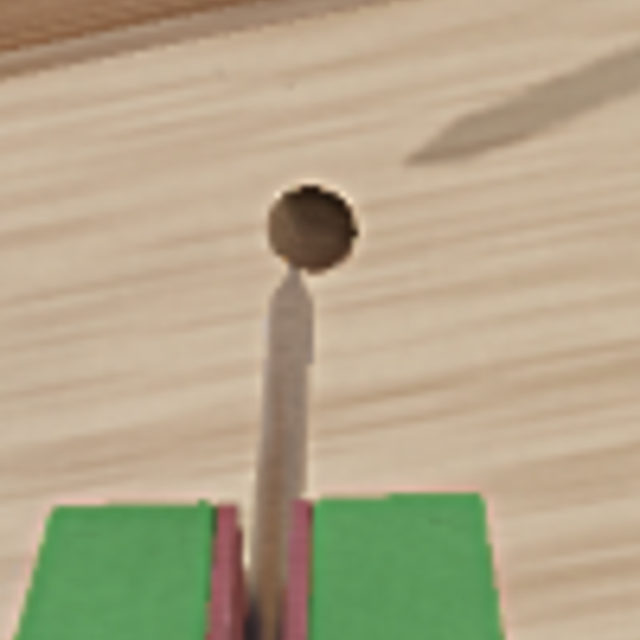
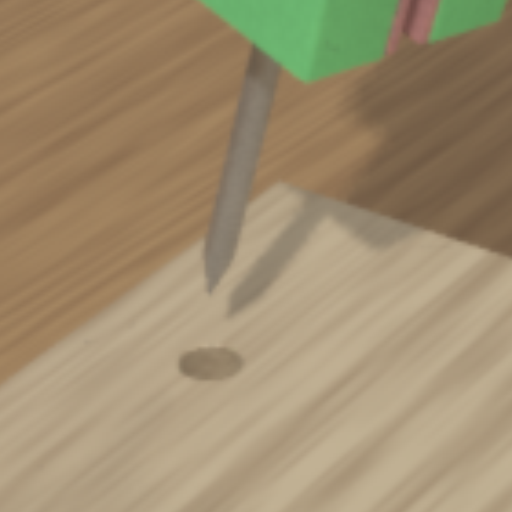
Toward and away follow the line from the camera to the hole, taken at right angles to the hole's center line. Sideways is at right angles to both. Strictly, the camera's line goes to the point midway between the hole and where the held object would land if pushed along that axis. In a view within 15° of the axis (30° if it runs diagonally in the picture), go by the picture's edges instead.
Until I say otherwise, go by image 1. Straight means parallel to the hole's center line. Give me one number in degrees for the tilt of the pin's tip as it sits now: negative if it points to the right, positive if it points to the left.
+12°
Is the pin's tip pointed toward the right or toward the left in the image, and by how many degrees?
Toward the left, 12°
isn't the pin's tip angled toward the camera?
yes
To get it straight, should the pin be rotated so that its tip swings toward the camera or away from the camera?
Away from the camera
